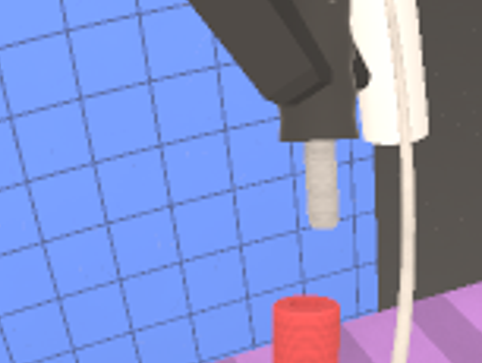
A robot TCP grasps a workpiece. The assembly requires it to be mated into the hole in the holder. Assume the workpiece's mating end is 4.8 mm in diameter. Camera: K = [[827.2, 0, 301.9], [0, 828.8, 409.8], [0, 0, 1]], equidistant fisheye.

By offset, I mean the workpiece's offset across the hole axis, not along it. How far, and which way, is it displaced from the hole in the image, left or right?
3 mm right

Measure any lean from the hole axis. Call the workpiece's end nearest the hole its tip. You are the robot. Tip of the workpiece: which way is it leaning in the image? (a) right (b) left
a
